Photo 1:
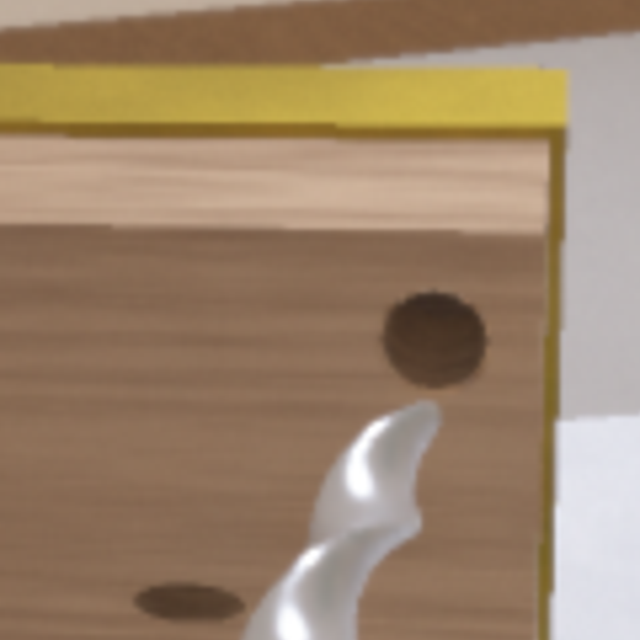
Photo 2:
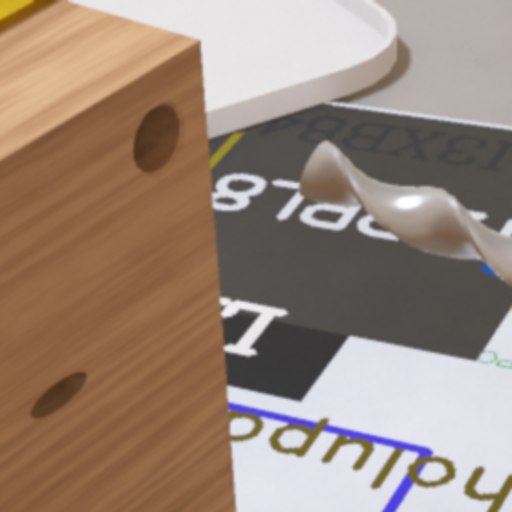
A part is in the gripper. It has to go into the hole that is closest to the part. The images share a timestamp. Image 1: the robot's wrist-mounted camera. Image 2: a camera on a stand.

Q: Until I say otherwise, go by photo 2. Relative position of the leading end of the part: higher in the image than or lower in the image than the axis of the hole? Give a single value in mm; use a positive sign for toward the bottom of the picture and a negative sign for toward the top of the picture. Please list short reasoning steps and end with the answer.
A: Leading end at [313, 168], hole at [159, 139]
Gap along the axis ≈ 39.2 mm
Pushed straight in, it lands at [156, 116]
Its miss has a component of 21.6 px toward the top of the picture
Scale that way ≈ 5.14 px/mm
Offset = 21.6 / 5.14 = 4.2 mm
So: -4.2
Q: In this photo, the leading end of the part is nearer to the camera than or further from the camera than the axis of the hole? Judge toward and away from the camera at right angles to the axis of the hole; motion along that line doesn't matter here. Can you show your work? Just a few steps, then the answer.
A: Photo 2: leading end at [313, 168], hole at [159, 139]
Photo 1: leading end at [405, 436], hole at [434, 343]
Let g be the gap along the axis, d the offset away from photo 2's camera, and s the offset downward in photo 2
s ≈ -4.2 mm
In photo 2 it looks 28.7 mm out along the axis: 0.79 g + 0.62 d = 28.7
In photo 1 it looks -1.1 mm across the axis (right is positive): 0.9 d - 0.44 s = -1.1
Solving: g = 38.9 mm, d = -3.3 mm
So: nearer
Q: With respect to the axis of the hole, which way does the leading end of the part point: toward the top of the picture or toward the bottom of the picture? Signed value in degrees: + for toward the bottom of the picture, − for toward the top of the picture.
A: -4
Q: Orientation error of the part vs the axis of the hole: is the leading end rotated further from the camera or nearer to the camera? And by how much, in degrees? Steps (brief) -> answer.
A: If it were straight, the part would be seen about 56° from end-on
It's seen about 51° from end-on
Its rear end leans 56 - 51 = 5° nearer to the camera, so its leading end points further from the camera
So: further, 5°
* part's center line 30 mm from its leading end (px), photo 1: [341, 572]
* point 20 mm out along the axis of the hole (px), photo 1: [421, 407]
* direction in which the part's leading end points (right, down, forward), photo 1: [0.22, -0.45, 0.86]
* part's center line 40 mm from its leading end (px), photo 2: [482, 242]
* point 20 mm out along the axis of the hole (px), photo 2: [236, 166]
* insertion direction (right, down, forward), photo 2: [-0.68, -0.37, 0.63]
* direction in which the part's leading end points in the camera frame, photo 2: [-0.59, -0.43, 0.68]
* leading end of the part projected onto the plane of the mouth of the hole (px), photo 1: [432, 305]
